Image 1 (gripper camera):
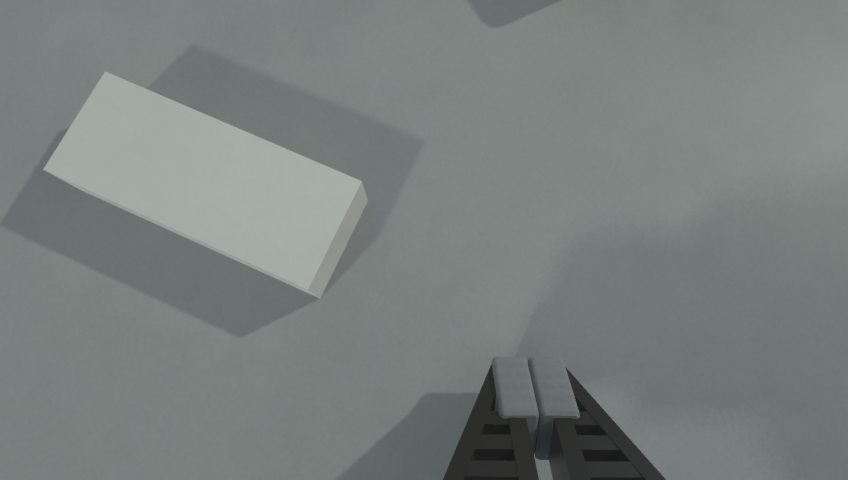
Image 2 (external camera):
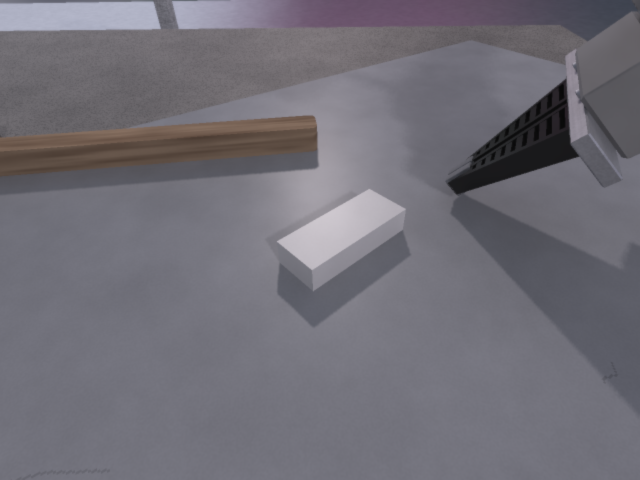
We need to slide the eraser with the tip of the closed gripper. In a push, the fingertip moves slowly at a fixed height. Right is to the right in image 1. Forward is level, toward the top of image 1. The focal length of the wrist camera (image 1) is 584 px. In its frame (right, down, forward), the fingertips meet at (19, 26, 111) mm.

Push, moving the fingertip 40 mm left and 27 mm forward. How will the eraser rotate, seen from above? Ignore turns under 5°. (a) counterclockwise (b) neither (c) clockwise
b

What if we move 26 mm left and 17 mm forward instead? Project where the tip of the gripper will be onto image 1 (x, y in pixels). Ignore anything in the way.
(386, 291)
